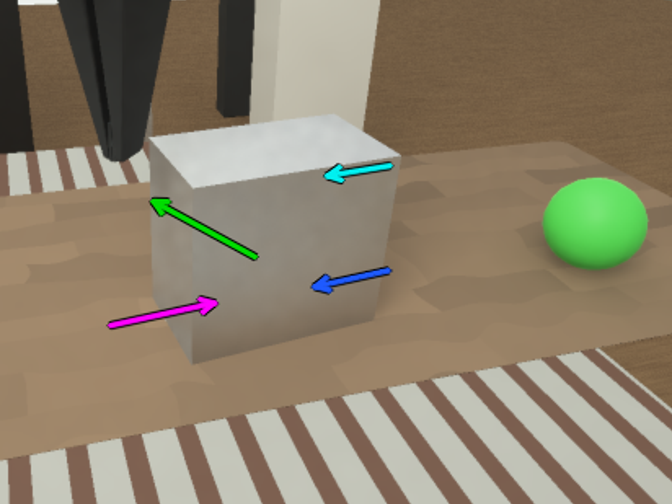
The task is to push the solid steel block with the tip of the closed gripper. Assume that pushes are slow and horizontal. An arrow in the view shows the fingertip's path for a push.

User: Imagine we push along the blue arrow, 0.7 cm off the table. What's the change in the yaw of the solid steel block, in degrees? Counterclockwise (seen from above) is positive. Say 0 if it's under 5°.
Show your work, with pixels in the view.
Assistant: The push goes from (388, 270) to (315, 286).
In the view, it goes mostly left.
The center of mass is at (266, 232). Projected to the push's height, it's at (261, 298).
The push's line passes through the center of mass.
Pushing left, through the center of mass, slides it with almost no turn.
Answer: 0
